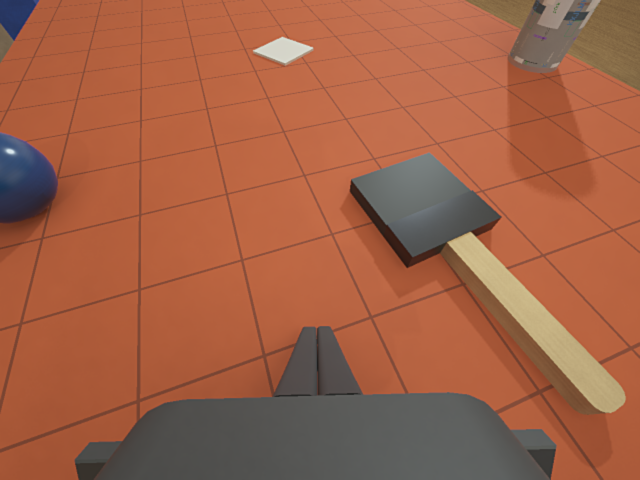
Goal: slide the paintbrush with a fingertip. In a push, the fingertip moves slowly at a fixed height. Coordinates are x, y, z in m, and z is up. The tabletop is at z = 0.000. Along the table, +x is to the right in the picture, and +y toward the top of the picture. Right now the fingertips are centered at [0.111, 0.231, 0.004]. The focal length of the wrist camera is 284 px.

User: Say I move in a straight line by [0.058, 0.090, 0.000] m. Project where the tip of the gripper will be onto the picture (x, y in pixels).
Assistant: [401, 201]

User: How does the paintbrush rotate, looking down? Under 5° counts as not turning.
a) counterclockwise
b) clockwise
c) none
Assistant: b

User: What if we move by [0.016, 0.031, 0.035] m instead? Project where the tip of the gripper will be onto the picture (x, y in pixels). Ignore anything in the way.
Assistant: [350, 244]

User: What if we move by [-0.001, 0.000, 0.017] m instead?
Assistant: [314, 321]

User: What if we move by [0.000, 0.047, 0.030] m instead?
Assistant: [317, 223]

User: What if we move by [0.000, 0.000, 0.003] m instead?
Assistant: [316, 331]
